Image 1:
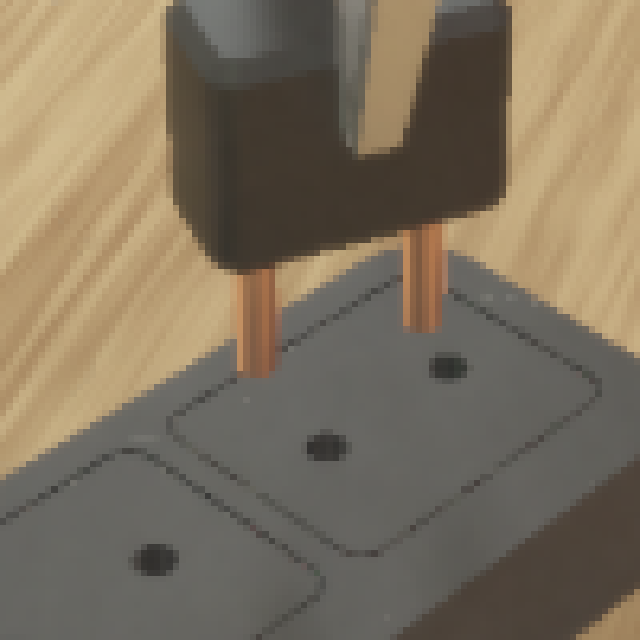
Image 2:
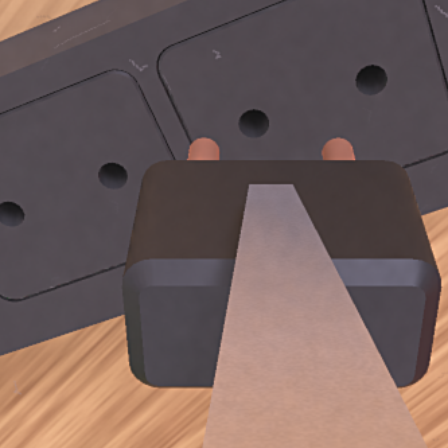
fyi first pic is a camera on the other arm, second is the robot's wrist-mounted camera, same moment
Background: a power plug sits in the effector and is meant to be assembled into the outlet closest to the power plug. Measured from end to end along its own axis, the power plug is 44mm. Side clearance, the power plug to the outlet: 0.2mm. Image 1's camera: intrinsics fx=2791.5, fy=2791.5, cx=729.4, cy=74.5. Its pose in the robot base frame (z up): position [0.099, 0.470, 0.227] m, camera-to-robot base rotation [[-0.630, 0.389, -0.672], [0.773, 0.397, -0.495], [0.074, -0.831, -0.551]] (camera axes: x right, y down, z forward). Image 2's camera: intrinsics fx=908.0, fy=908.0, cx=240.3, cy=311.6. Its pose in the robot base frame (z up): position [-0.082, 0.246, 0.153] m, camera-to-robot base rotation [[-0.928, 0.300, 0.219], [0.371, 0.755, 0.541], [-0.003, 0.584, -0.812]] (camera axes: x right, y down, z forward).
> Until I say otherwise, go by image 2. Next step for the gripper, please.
Turn the power plug 22° counterclockwise, as seen from its back end. Shift the power plug 7 mm right and 1 mm closer to the camera. Then slide it straight in.
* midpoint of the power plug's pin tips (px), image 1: (340,345)
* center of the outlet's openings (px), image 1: (388,406)
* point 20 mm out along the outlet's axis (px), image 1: (389,264)
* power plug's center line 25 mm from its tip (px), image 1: (340,156)
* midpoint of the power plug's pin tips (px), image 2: (270,150)
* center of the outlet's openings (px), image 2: (311,102)
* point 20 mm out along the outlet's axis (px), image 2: (320,161)
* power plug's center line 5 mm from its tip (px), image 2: (271,166)
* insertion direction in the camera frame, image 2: [0.00, -0.58, 0.81]
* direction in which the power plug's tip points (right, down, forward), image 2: [0.00, -0.58, 0.81]
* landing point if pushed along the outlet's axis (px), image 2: (268,115)
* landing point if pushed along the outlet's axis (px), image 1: (341,433)
